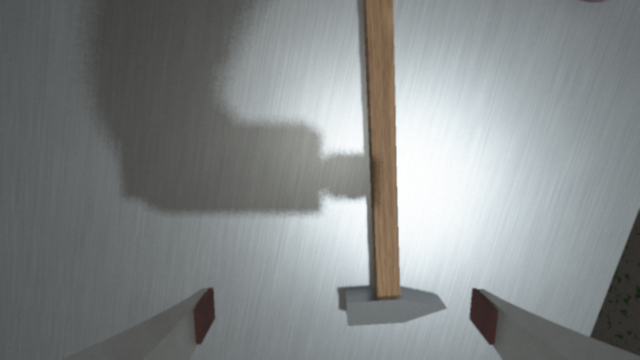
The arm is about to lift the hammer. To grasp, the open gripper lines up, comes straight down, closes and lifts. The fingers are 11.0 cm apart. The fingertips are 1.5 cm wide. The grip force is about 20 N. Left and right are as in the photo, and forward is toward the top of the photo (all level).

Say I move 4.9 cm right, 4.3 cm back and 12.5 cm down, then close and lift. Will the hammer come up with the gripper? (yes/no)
yes

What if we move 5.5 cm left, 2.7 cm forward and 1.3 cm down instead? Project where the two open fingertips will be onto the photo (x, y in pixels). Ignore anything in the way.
[101, 232] and [341, 233]

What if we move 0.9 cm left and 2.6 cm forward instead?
[189, 245] and [453, 245]

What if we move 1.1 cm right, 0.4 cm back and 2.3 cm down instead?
[251, 284] and [470, 285]

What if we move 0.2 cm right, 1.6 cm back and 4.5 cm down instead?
[244, 284] and [434, 285]

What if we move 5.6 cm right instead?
[345, 302] and [600, 303]

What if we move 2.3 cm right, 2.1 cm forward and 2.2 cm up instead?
[255, 281] and [568, 282]

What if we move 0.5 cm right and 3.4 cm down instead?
[244, 267] and [449, 268]
